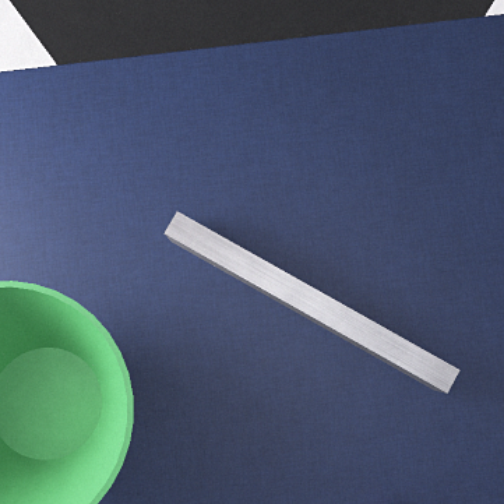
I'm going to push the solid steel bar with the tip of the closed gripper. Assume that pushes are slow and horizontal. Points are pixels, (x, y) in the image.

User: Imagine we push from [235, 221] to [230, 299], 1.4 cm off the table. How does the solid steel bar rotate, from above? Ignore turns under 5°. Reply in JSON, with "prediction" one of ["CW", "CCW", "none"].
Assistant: {"prediction": "CCW"}
